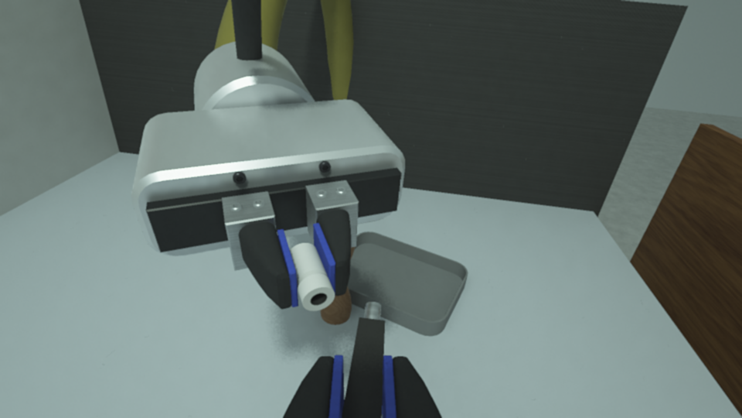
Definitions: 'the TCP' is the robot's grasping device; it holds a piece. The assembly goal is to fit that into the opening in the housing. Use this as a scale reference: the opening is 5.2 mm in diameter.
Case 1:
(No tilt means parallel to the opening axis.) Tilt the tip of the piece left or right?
Left
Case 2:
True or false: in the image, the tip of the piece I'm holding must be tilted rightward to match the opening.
False
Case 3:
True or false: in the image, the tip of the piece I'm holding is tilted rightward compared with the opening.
True
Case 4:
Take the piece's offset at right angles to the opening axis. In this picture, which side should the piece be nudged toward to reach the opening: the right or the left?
It should be nudged toward the left.
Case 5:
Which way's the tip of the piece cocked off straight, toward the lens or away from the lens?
Toward
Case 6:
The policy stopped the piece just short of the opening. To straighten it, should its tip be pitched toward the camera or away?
Its tip should be pitched away from the camera.
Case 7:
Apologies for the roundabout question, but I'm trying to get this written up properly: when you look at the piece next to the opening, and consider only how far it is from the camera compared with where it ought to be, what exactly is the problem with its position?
It's too close to the camera
